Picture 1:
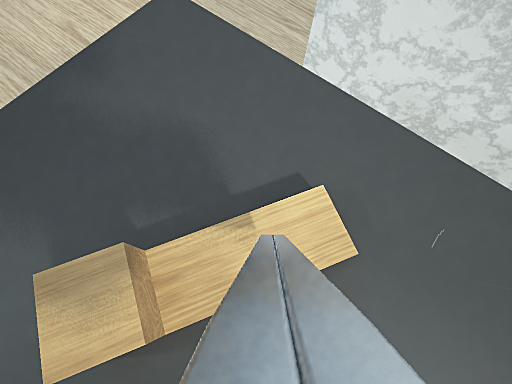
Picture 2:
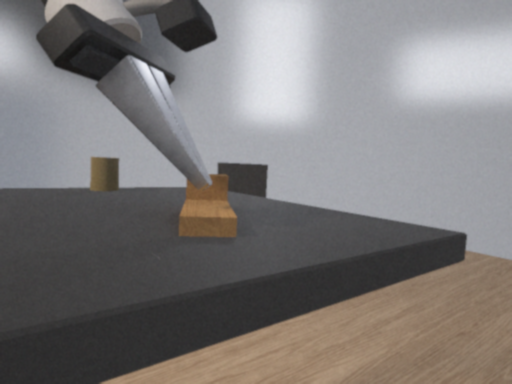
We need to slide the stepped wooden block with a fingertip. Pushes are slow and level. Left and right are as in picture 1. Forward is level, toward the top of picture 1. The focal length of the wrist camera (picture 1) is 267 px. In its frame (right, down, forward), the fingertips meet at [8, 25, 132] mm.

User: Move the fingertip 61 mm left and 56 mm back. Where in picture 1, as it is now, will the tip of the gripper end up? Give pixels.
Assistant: [128, 377]

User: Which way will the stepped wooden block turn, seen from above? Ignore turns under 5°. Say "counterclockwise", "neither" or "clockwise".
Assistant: neither

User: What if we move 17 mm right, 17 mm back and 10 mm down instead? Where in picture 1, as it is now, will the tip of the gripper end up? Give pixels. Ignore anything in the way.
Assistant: [305, 279]

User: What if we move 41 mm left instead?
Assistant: [188, 242]
